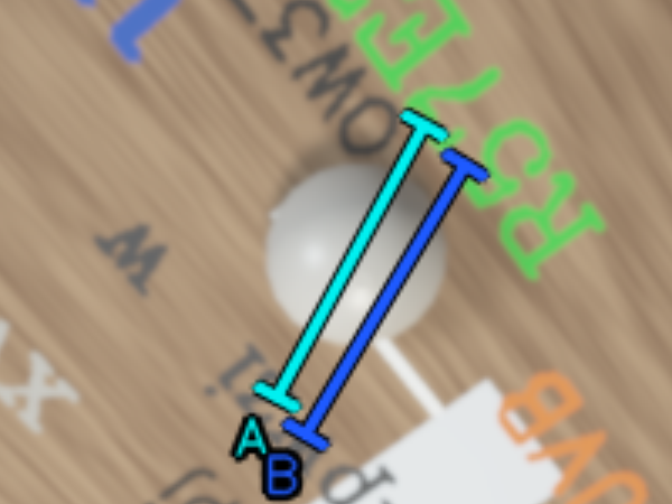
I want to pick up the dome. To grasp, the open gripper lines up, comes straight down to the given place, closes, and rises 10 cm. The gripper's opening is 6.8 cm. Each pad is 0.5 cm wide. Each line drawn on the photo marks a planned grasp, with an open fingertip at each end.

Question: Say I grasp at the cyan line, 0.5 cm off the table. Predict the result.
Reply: It's held firmly, and lifts cleanly.
